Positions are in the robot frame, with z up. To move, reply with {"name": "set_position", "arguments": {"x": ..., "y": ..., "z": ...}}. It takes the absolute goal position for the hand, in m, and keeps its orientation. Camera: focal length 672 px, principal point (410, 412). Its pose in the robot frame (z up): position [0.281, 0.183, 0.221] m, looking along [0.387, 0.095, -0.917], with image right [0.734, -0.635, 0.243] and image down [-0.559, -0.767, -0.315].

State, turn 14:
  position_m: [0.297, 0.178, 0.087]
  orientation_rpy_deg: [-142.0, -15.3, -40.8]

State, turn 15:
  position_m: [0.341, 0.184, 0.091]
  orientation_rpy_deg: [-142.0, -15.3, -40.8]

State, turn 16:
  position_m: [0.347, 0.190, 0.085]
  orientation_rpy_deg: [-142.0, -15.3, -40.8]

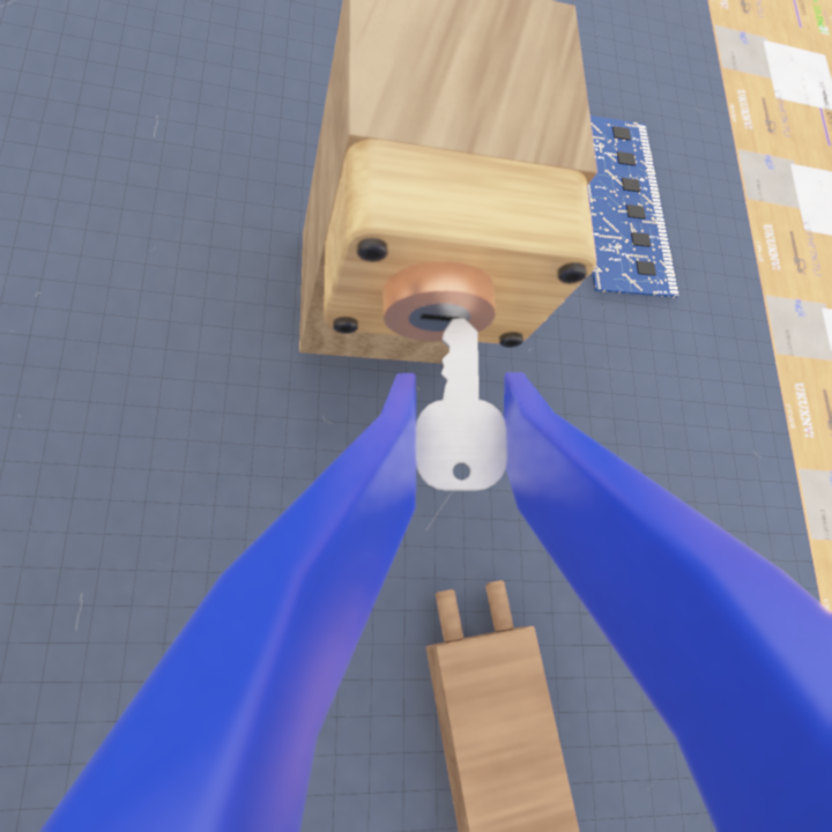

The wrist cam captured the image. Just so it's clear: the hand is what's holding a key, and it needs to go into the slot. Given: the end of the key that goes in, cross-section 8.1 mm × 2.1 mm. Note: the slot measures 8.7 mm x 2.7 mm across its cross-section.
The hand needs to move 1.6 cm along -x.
{"name": "set_position", "arguments": {"x": 0.331, "y": 0.190, "z": 0.085}}
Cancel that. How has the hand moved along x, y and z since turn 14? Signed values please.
[0.050, 0.012, -0.002]
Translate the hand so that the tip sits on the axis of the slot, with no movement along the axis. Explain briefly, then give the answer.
Now at [0.347, 0.190, 0.085]
Move by [-0.003, 0.003, 0.000]
x: 0.347 - 0.003 = 0.344
y: 0.190 + 0.003 = 0.193
z: 0.085 + 0.000 = 0.085
Answer: {"name": "set_position", "arguments": {"x": 0.344, "y": 0.193, "z": 0.085}}
